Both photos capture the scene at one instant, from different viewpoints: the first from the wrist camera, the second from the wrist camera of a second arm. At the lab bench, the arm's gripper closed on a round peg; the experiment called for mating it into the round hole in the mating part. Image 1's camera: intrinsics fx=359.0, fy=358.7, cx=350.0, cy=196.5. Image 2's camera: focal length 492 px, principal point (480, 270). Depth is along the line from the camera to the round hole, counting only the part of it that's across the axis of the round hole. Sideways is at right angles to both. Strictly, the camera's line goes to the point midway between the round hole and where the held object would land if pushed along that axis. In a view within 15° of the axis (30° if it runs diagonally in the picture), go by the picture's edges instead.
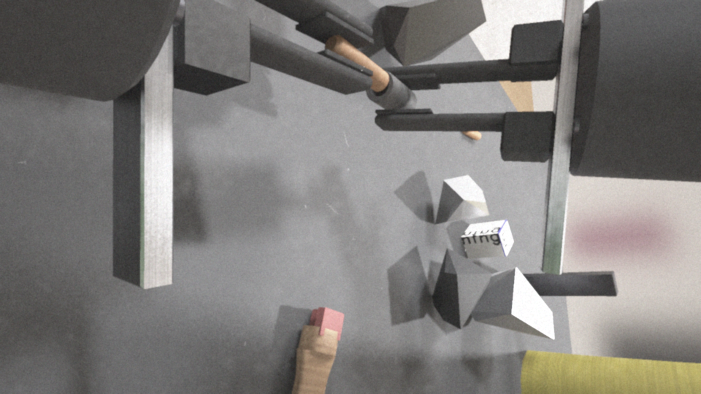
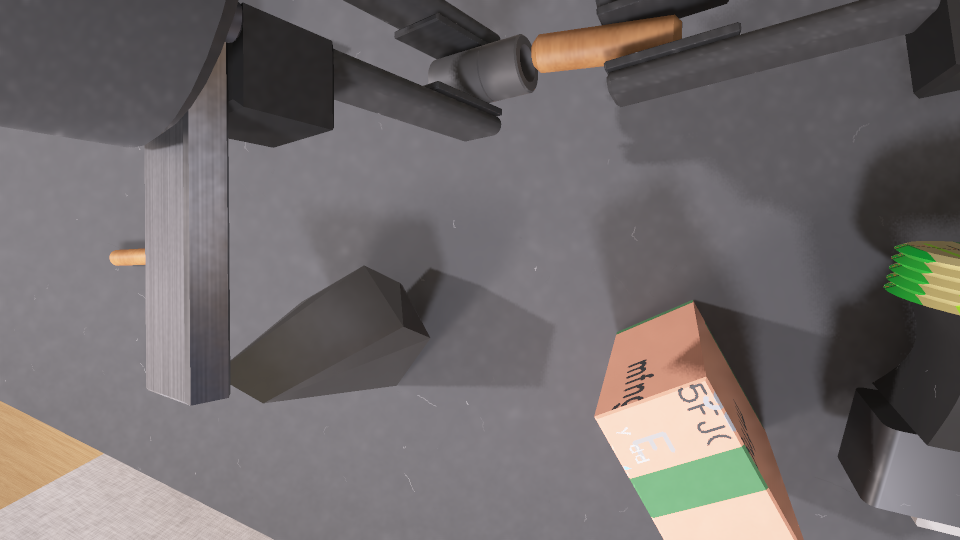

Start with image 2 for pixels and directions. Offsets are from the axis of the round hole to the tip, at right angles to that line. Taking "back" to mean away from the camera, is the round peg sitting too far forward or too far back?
too far forward

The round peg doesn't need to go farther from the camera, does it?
Yes, it does.

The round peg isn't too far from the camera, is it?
No, it isn't.

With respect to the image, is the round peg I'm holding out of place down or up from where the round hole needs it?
up

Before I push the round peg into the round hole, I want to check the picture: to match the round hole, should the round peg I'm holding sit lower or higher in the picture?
lower

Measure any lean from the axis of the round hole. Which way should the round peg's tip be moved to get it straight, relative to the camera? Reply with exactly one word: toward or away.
away

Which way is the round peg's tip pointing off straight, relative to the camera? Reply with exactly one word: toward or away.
toward

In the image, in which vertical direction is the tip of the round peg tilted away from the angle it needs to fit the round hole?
Up

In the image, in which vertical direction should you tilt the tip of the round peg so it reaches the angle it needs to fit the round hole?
Down

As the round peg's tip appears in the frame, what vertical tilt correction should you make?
Tip tilted down
